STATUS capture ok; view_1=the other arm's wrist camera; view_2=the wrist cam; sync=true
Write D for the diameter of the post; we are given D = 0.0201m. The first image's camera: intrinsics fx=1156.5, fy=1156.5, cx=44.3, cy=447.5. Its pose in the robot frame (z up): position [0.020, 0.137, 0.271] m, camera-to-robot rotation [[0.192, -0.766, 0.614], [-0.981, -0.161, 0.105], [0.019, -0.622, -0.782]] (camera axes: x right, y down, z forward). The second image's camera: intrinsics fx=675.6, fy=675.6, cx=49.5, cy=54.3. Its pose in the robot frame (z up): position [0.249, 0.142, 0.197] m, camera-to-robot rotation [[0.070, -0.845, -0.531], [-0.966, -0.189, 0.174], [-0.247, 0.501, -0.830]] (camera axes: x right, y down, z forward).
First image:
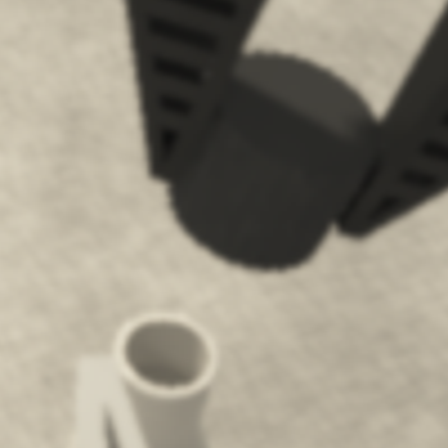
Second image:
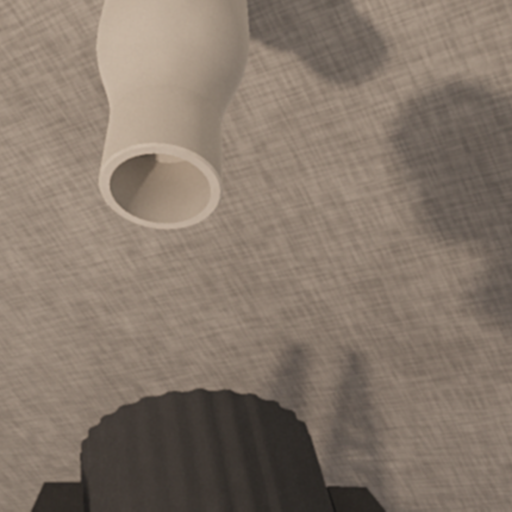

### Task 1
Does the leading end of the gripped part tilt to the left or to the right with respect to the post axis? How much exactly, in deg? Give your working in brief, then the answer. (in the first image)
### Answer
Leading end at [244, 210]
20 mm back along its center line: [297, 113]
If it were straight, that would be at [273, 113]
The difference has a component of 23.2 px to the right
At about 6.9 px/mm, that's 23.2 / 6.9 = 3.4 mm
Its tail end leans asin(3.4 / 20) = 10° that way, so its leading end points to the left
Answer: 10° left
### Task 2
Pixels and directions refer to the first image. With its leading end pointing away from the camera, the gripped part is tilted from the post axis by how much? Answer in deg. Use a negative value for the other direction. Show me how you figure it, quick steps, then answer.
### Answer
If it were straight, the gripped part would be seen about 46° from end-on
It's seen about 51° from end-on
Its tail end leans 51 - 46 = 5° further from the camera, so its leading end points nearer to the camera
Answer: -5
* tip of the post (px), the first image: [167, 353]
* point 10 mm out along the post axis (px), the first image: [175, 320]
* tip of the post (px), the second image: [159, 189]
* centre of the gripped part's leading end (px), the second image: [194, 452]
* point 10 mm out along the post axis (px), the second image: [155, 238]
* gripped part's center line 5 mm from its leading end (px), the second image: [201, 499]
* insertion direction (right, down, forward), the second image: [0.19, -0.59, 0.79]
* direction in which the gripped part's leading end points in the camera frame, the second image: [0.01, -0.55, 0.83]
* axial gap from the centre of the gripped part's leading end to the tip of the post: 39.6 mm
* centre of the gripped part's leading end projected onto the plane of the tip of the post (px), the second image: [199, 196]
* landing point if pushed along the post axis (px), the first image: [201, 359]
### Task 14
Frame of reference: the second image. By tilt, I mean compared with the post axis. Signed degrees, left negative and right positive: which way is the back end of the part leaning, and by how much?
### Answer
+10°
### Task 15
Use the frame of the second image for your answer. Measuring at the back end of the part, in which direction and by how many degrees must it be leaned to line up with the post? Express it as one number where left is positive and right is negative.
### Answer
+10°
